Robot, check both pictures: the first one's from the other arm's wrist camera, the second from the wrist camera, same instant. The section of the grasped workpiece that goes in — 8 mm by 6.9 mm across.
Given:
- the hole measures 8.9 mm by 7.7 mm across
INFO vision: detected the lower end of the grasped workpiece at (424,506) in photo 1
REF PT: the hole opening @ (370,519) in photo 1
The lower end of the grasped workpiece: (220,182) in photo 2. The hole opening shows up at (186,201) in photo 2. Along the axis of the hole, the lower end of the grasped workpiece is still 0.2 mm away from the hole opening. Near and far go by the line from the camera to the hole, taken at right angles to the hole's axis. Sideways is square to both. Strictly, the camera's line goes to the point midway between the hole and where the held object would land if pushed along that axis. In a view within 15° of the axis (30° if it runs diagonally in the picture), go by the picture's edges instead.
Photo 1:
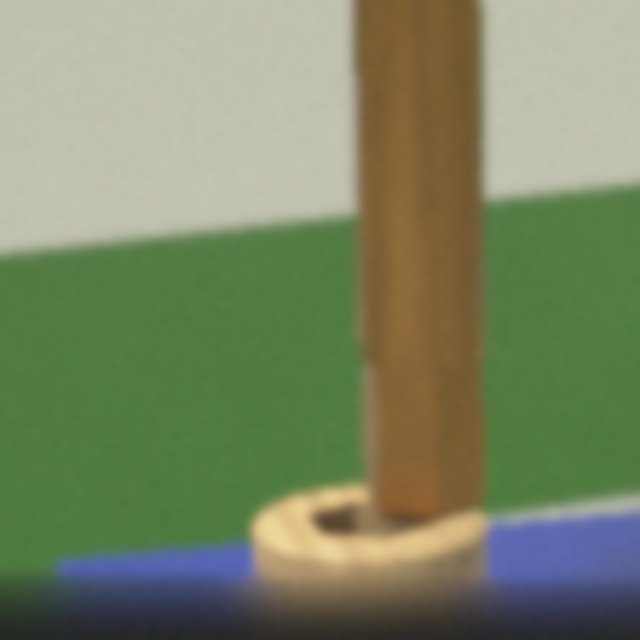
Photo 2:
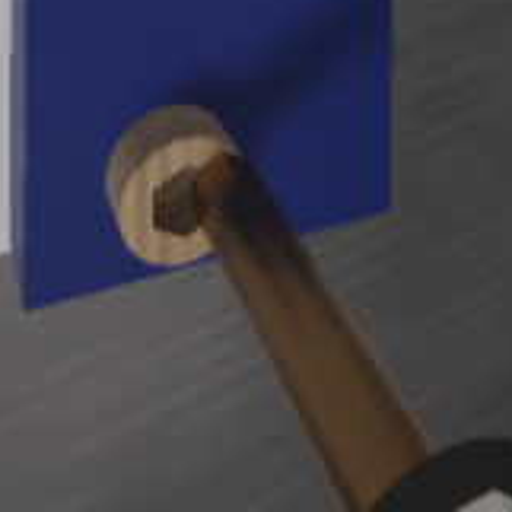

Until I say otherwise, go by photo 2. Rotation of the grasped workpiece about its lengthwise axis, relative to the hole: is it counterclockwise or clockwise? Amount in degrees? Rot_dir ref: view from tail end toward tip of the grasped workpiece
1 degree clockwise

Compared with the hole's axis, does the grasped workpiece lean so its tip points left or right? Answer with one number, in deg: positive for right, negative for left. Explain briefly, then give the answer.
Tip at (220,182)
50 mm back along its center line: (358,425)
If it were straight, that would be at (358,425)
The difference has a component of 0.0 px right
At about 13.3 px/mm, that's 0.0 / 13.3 = 0.0 mm
Its tail end leans asin(0.0 / 50) = 0° that way
So: 0
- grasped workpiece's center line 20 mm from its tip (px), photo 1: (419,197)
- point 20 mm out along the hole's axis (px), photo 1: (364,208)
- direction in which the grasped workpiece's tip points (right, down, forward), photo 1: [0.01, 0.91, 0.41]
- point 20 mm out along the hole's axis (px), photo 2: (227,283)
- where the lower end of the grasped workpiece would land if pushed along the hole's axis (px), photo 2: (219,181)
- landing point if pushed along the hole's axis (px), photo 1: (424,508)
